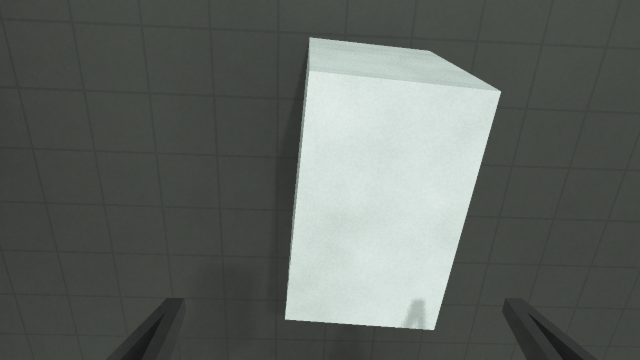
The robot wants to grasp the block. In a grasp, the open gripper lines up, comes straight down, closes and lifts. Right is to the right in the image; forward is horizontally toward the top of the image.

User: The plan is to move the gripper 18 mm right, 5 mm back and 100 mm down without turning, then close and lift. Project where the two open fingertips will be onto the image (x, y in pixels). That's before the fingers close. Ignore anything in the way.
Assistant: (279, 171) and (454, 172)

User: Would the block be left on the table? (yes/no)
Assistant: no

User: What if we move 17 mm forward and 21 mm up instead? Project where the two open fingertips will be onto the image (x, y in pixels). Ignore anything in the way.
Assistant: (146, 308) and (559, 308)

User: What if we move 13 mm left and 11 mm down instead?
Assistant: (148, 279) and (442, 279)

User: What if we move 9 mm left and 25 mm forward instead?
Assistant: (135, 222) and (485, 224)
